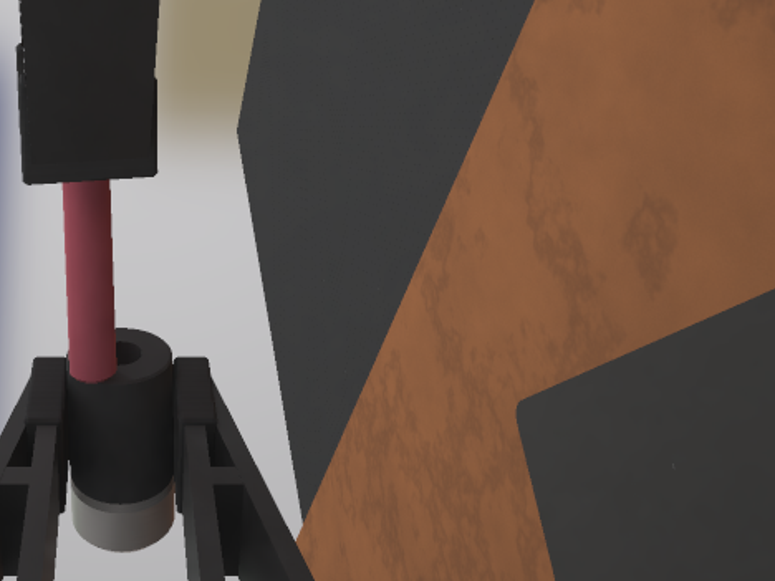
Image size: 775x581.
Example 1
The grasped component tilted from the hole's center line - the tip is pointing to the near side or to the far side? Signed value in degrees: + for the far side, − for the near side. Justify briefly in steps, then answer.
If it were straight, the grasped component would be seen about 60° from end-on
It's seen about 64° from end-on
Its rear end leans 64 - 60 = 4° to the far side, so its tip points to the near side
Final answer: -4
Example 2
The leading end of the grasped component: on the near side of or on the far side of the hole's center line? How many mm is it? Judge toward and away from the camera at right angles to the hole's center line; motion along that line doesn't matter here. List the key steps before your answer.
Tip at (93, 373), hole at (119, 353)
Gap along the axis ≈ 0.8 mm
Pushed straight in, it lands at (93, 377)
Its miss has a component of 23.6 px to the near side
Scale that way ≈ 3.04 px/mm
Offset = 23.6 / 3.04 = 7.8 mm
Final answer: near side, 7.8 mm
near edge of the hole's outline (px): (119, 365)
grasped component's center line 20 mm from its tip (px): (89, 260)
